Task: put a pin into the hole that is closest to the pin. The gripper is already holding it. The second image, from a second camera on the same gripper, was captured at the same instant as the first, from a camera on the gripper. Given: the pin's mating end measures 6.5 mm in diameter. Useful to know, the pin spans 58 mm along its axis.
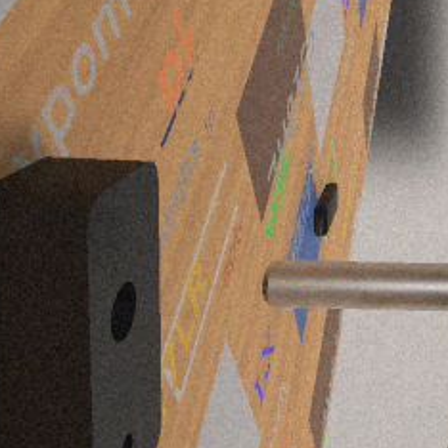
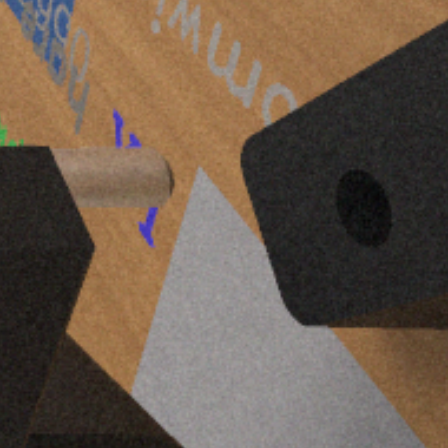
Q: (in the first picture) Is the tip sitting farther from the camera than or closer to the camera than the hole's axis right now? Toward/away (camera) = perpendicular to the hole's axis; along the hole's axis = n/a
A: farther

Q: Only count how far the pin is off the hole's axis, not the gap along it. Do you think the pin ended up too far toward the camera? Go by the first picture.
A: No

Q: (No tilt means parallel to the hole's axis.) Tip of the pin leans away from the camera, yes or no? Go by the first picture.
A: Yes

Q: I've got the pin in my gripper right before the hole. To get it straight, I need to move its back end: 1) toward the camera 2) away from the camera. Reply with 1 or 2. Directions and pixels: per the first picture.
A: 2

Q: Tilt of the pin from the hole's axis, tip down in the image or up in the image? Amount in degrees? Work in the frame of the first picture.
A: down, 1°

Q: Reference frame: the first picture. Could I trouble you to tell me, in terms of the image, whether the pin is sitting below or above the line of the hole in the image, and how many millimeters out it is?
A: Above, 4.6 mm

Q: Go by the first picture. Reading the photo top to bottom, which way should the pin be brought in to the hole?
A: Toward the bottom

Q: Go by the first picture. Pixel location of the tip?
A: (266, 283)

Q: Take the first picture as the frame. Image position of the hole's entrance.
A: (124, 311)

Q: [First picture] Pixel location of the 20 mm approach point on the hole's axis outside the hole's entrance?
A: (269, 317)

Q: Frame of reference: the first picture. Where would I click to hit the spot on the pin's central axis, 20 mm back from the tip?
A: (406, 286)

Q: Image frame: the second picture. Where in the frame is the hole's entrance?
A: (362, 207)

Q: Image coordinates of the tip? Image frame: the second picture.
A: (163, 176)

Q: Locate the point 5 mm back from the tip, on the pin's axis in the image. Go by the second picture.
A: (118, 177)

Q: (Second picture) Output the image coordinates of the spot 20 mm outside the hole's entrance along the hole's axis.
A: (173, 204)

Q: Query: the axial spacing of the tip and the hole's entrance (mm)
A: 18.6 mm

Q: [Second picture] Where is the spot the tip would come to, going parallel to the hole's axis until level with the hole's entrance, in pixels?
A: (331, 179)

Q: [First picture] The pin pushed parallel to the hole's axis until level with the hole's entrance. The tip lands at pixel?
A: (135, 277)
